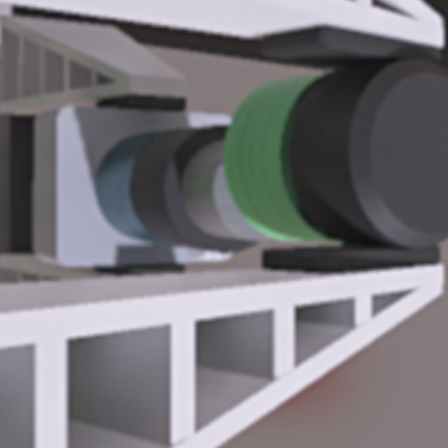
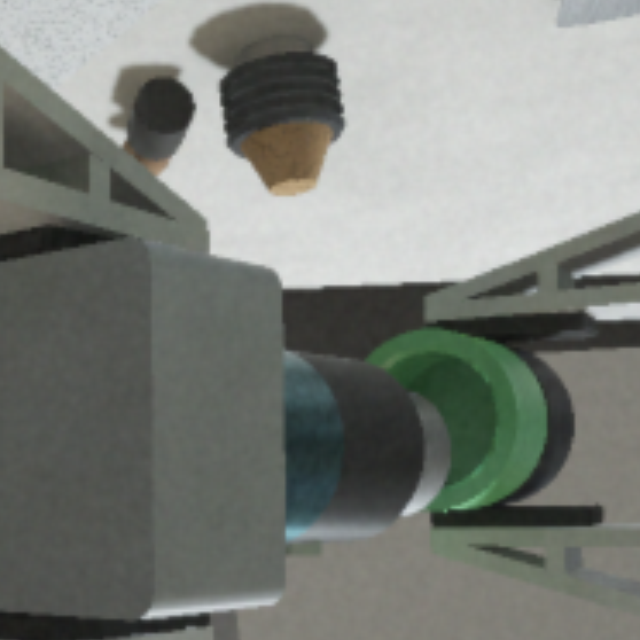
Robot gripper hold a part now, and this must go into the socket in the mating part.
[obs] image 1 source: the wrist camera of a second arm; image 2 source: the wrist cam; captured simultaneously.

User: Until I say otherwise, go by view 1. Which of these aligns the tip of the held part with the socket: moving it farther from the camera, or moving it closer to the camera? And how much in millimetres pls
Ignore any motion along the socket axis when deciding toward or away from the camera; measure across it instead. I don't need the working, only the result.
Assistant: 0.3 mm closer

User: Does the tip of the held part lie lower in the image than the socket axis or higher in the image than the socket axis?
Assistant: lower

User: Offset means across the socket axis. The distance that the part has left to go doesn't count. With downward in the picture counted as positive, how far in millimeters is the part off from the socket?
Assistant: +3.6 mm

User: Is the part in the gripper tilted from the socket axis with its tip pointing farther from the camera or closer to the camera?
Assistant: closer

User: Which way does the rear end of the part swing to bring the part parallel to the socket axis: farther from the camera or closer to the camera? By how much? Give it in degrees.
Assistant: 9° closer

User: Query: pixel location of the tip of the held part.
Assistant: (259, 189)

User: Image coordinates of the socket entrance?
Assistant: (293, 159)

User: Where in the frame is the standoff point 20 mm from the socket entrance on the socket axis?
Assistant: (206, 164)

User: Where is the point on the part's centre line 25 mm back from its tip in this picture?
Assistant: (186, 187)

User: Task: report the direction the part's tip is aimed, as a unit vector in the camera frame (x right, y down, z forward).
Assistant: [0.58, 0.02, -0.81]

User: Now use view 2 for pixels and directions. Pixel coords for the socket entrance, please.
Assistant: (426, 420)

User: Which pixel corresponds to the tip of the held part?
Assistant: (396, 452)

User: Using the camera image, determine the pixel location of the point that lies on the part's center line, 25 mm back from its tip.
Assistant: (251, 446)

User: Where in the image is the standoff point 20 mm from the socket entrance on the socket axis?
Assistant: (351, 414)

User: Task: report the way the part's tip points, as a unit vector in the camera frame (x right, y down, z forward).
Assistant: [0.66, 0.02, 0.75]

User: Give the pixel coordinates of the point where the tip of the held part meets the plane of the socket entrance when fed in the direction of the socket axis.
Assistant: (423, 453)

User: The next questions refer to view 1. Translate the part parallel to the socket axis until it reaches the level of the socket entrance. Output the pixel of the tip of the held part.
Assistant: (296, 189)

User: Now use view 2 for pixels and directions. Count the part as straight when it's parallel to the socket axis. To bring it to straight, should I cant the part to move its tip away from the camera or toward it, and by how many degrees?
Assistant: Tip away from the camera, 9°
